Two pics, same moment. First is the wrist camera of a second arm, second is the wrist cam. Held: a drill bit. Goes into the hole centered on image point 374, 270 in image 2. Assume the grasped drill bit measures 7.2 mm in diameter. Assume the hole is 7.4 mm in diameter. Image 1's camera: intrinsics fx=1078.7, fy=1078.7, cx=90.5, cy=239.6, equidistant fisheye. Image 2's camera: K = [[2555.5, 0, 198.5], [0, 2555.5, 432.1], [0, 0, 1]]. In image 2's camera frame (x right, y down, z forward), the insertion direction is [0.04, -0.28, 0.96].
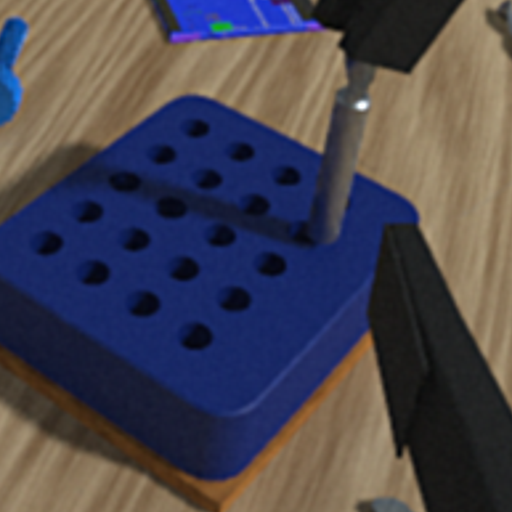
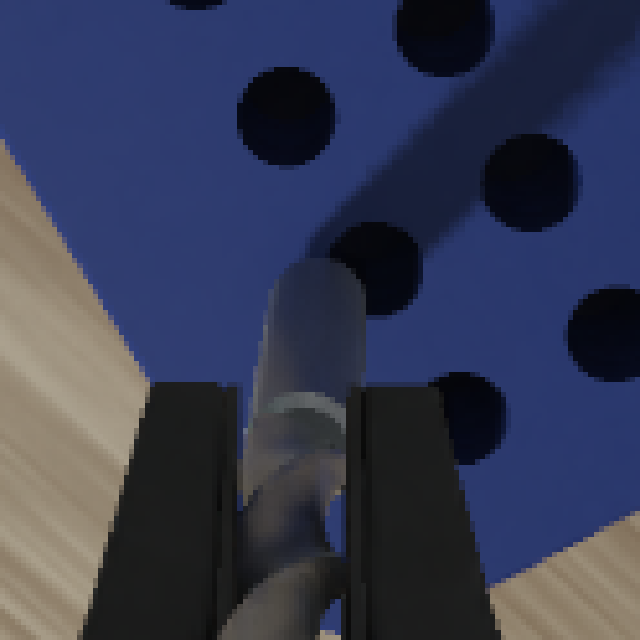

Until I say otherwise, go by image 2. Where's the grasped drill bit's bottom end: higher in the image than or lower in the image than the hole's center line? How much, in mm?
lower, 2.0 mm
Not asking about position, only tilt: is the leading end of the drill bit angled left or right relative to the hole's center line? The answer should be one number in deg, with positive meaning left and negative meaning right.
-2
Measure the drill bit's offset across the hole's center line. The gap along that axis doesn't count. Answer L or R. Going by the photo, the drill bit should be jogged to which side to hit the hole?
R
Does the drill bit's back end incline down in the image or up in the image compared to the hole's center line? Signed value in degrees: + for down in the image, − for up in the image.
0
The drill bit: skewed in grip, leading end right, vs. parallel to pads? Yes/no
yes
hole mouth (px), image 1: (303, 231)
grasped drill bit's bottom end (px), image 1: (321, 234)
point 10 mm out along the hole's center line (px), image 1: (309, 197)
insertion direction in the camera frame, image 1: [-0.01, 0.72, 0.70]
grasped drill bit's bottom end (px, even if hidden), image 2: (317, 303)
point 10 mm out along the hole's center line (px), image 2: (378, 300)
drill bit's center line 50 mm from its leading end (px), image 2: (297, 515)
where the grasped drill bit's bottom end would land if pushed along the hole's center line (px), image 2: (317, 295)
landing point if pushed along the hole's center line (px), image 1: (319, 242)
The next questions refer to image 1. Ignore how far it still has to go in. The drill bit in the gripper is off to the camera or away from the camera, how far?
To the camera, 2.3 mm.
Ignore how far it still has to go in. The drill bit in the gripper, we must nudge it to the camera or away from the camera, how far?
Away from the camera, 2.3 mm.
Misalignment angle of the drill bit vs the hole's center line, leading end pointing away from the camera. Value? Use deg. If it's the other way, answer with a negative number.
1
